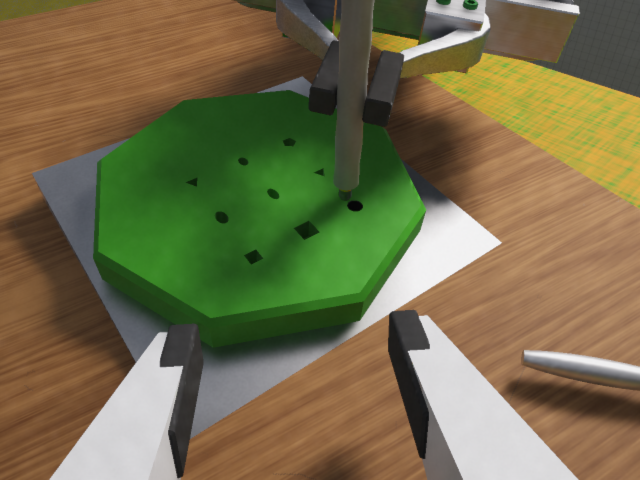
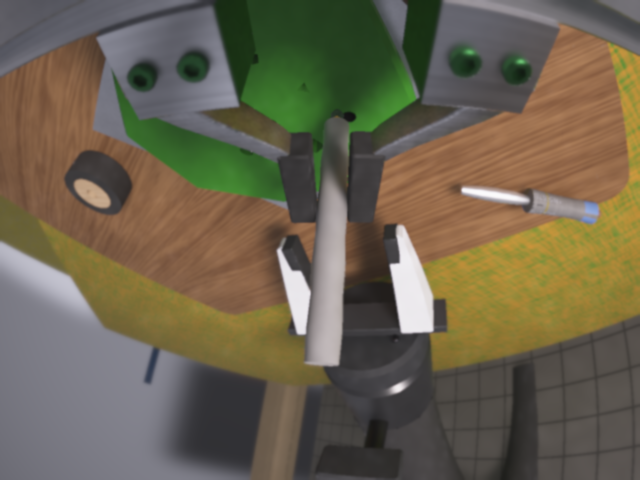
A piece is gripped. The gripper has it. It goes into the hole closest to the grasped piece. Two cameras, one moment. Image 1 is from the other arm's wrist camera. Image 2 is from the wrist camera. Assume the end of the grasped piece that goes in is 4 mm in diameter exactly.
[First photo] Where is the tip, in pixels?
[344, 198]

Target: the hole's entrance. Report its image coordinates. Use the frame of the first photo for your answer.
[355, 205]

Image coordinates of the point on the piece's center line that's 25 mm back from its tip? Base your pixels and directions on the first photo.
[349, 132]

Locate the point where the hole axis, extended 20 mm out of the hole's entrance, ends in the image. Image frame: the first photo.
[362, 155]

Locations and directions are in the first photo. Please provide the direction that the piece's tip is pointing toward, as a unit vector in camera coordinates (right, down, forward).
[-0.01, 0.66, 0.75]

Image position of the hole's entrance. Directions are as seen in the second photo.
[348, 117]

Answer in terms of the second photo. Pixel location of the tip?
[337, 112]

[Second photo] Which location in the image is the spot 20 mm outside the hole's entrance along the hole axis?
[350, 163]

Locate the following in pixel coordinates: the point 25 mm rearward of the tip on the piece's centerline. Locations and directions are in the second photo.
[333, 172]

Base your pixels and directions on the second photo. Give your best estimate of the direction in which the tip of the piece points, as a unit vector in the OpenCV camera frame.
[0.07, -0.89, 0.46]

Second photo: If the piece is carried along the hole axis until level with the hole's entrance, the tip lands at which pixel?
[337, 111]

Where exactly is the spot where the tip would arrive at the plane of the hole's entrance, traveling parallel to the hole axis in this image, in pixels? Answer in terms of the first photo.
[344, 198]

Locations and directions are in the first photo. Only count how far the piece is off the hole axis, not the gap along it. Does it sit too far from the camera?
Yes.

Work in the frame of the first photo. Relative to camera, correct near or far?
Near

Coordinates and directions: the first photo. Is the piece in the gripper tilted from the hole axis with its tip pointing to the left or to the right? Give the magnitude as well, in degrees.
right, 2°

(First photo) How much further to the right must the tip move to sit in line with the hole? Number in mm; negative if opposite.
3.4

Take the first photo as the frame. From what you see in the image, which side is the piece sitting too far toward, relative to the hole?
The left

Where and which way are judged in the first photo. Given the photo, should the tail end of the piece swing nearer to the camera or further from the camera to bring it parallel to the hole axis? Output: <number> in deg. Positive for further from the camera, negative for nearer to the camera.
0

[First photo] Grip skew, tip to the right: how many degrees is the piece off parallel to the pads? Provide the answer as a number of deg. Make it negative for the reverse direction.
4
